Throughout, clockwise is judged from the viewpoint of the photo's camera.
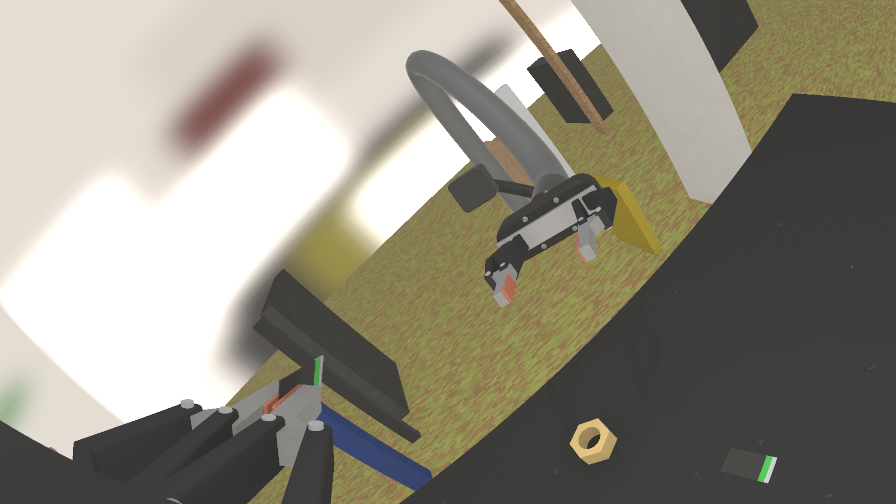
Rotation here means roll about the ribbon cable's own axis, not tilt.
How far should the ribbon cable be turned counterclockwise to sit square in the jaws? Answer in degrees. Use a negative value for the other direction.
5.7
